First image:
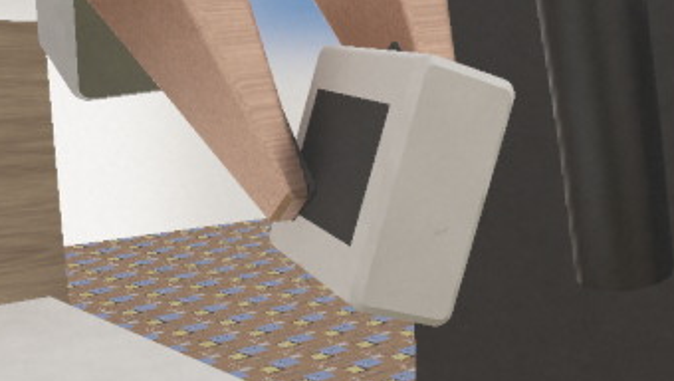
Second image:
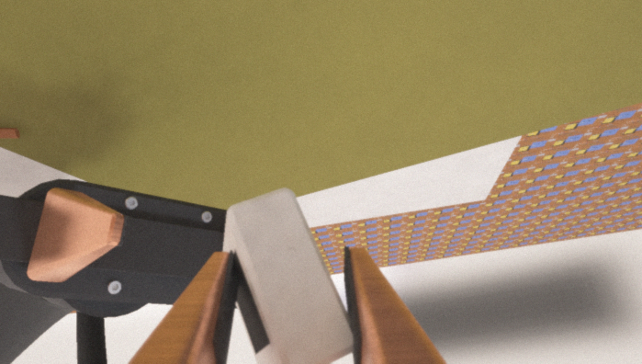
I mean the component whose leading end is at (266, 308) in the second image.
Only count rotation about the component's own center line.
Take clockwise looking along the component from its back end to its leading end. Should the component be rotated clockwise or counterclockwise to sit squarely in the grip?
clockwise

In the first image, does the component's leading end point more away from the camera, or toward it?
toward

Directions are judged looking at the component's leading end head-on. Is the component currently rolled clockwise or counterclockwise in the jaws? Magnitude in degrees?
22.5° clockwise

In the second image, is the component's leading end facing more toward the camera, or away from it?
away

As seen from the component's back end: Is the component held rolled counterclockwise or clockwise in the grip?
counterclockwise
